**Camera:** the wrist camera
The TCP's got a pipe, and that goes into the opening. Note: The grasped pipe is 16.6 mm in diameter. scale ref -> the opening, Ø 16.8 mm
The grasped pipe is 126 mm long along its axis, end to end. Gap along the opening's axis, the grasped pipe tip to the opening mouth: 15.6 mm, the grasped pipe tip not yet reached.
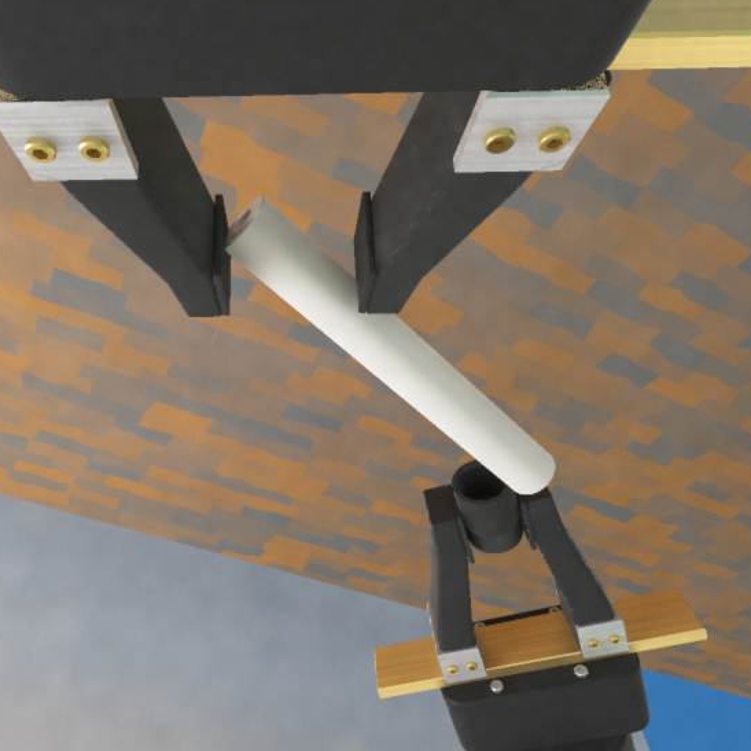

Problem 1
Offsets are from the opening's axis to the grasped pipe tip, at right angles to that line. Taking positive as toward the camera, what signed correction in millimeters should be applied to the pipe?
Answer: -13 mm

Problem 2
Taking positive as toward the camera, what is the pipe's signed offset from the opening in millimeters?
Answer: +13 mm

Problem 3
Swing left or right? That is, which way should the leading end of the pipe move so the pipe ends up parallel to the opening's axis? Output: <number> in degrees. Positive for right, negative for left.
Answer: -26

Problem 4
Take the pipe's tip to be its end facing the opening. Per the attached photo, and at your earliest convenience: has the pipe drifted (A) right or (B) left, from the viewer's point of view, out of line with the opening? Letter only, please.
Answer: A

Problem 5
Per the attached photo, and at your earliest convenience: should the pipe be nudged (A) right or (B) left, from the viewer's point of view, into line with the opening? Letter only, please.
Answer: B

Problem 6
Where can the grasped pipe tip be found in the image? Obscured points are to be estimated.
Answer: [531, 471]

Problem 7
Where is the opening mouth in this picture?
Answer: [481, 480]

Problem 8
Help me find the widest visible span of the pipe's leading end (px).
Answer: 51

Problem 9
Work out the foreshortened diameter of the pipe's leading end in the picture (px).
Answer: 39

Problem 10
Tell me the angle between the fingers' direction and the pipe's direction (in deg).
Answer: 56

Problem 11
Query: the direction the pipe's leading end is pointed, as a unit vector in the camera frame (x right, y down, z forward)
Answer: [0.73, 0.56, 0.38]

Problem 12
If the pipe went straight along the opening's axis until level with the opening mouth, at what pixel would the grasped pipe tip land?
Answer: [537, 502]

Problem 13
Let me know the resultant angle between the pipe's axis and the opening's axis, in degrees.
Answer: 27
